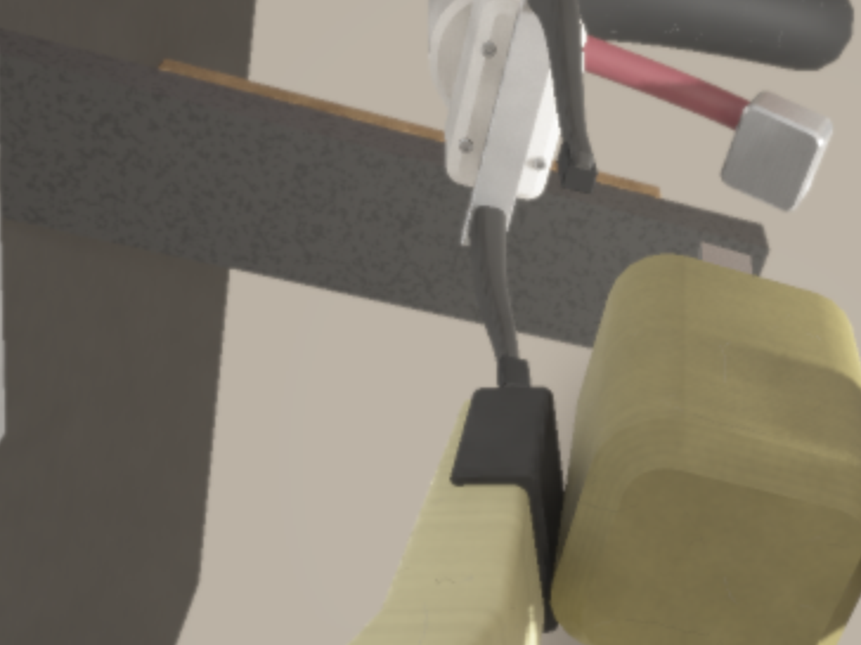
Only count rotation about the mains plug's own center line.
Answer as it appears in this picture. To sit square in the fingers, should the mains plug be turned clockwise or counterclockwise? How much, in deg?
Counterclockwise, 19°
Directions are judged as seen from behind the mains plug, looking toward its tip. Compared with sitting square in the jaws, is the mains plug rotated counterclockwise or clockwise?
Clockwise
